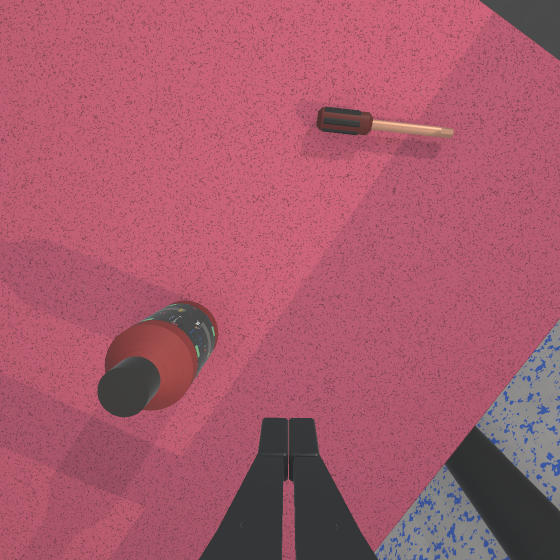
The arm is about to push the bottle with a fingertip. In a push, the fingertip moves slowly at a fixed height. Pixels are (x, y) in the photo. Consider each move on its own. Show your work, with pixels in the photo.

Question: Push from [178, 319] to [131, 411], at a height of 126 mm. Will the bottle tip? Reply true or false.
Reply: Center of mass: [166, 351]
The push is 126 mm up, and the edge of the base is 28 mm past the center of mass.
Tipping takes table friction over about 0.2, and most tables have more.
Answer: true

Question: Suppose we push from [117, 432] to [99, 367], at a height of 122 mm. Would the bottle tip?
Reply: Center of mass: [166, 351]
The push is 122 mm up, and the edge of the base is 28 mm past the center of mass.
Tipping takes table friction over about 0.2, and most tables have more.
Answer: Yes.
